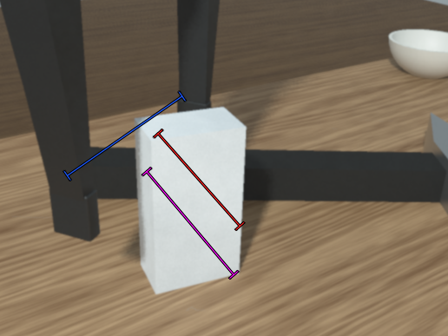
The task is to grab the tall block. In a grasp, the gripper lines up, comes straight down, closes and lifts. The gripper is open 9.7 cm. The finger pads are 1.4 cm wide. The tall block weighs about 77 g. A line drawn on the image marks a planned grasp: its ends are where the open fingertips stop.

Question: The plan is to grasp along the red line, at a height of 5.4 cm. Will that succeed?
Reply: Yes
